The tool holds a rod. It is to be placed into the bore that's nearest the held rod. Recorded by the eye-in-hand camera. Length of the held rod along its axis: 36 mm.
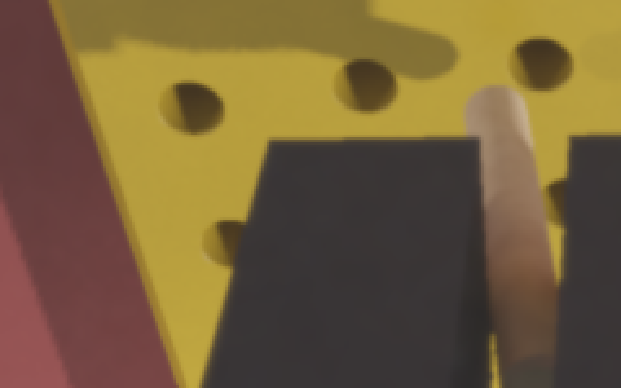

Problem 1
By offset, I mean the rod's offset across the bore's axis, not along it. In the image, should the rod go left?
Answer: No

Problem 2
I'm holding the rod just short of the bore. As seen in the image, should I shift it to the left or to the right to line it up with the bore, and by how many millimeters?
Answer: To the right, 3.2 mm

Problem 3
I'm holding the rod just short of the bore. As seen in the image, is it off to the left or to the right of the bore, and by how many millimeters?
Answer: To the left, 3.2 mm

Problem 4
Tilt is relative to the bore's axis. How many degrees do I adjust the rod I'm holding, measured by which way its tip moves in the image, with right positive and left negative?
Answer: 7°

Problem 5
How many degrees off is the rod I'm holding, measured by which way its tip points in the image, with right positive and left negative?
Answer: -7°

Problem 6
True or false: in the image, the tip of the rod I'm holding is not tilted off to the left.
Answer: False

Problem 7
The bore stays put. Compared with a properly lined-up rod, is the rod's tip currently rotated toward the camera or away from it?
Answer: The tip is rotated 8° away from the camera.
